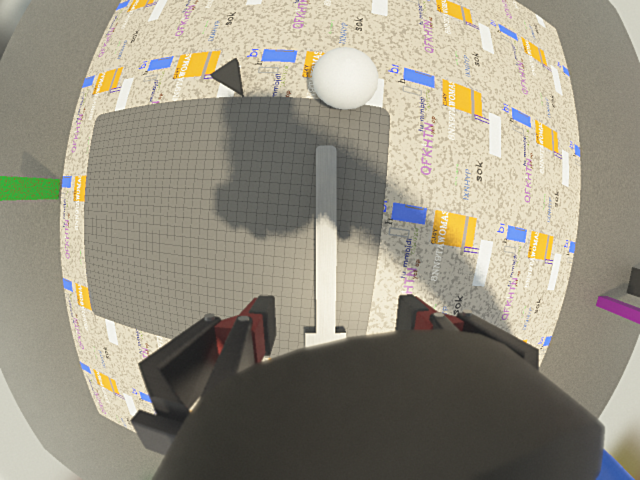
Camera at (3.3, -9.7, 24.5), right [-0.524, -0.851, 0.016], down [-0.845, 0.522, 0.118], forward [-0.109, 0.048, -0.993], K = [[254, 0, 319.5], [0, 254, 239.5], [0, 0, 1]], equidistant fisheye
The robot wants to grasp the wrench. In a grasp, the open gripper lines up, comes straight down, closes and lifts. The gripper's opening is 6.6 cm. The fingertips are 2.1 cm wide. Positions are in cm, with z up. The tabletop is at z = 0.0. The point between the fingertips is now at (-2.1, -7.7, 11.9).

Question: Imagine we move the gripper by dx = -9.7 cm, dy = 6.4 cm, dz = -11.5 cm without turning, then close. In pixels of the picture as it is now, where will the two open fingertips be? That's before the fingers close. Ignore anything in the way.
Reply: (293, 367) and (352, 367)

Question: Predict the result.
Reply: It swings in the fingers, since they grip too far from its center of mass.

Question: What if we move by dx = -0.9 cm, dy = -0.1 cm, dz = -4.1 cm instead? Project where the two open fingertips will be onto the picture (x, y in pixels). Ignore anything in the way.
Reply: (292, 301) and (385, 300)

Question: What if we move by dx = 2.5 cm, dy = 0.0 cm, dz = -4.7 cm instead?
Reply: (266, 260) and (360, 260)
